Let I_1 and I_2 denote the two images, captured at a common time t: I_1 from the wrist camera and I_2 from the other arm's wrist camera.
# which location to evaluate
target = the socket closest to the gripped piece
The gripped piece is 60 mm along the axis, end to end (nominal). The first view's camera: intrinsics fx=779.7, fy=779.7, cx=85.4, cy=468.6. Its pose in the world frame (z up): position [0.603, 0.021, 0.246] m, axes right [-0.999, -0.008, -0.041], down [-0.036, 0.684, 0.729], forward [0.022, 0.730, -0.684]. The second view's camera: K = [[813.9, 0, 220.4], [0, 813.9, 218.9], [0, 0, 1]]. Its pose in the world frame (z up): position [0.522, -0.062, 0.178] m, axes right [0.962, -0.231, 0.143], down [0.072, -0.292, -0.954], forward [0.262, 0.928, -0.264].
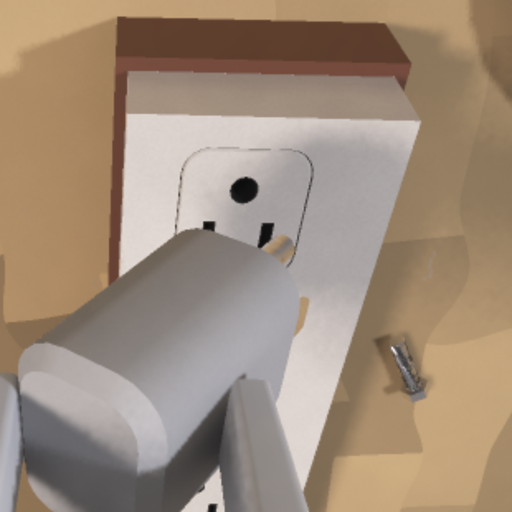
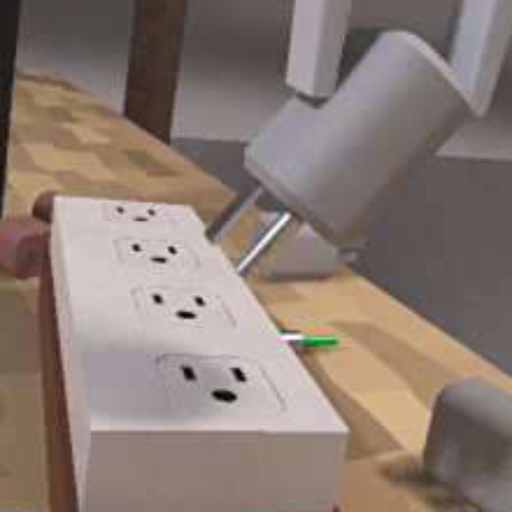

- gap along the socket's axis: 32.2 mm

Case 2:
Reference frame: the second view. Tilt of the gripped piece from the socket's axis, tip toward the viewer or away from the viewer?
toward

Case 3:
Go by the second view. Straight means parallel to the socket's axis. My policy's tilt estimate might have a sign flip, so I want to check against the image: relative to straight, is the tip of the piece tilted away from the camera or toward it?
The tip is tilted toward the camera.
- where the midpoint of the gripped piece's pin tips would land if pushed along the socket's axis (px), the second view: (212, 396)
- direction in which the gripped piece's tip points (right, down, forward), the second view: [-0.67, 0.74, 0.07]
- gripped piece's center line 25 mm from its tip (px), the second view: (309, 180)
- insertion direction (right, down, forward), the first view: [0.04, -0.73, 0.68]
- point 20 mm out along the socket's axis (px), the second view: (230, 306)
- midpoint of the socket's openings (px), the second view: (218, 383)
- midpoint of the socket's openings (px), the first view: (239, 216)
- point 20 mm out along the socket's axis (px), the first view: (249, 267)

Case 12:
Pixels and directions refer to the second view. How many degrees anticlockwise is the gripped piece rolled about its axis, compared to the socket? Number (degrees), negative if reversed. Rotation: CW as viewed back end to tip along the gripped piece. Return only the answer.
0.5
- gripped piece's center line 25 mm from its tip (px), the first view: (206, 342)

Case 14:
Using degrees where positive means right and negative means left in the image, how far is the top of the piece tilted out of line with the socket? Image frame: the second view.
33.1°

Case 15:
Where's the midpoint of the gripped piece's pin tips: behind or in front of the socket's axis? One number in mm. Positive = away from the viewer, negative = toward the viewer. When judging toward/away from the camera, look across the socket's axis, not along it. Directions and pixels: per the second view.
-6.7

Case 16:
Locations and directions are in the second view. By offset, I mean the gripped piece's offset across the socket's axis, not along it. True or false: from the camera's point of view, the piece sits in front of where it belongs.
True
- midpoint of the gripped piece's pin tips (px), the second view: (233, 265)
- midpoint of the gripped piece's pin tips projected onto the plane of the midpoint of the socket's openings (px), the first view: (258, 189)
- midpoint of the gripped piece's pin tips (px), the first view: (277, 275)

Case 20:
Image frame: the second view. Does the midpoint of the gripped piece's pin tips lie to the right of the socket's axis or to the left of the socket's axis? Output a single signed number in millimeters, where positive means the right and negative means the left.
-0.9

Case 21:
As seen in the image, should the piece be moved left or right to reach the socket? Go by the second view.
Right
